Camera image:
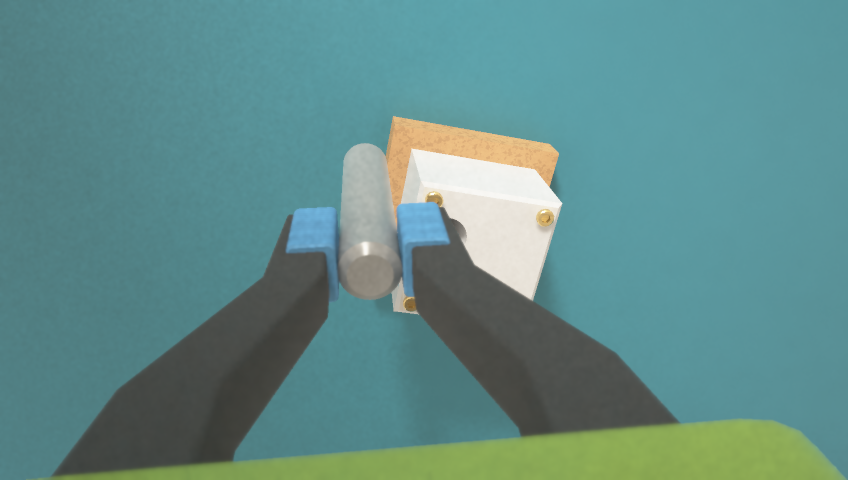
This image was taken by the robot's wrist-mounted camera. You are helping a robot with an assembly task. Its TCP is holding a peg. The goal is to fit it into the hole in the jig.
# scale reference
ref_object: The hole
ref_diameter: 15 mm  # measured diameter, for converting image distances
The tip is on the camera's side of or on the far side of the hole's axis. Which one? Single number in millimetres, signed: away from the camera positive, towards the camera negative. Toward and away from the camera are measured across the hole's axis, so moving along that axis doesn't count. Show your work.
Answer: Tip at (365, 162), hole at (445, 237)
Gap along the axis ≈ 4.2 mm
Pushed straight in, it lands at (364, 158)
Its miss has a component of 93.7 px towards the camera
Scale that way ≈ 2.76 px/mm
Offset = 93.7 / 2.76 = 33.9 mm
=> -33.9
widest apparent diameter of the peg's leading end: 31 px
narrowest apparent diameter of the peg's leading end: 29 px
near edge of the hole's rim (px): (442, 218)
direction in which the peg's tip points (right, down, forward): [-0.10, -0.41, 0.91]
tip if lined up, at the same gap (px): (447, 242)
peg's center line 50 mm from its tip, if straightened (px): (368, 222)
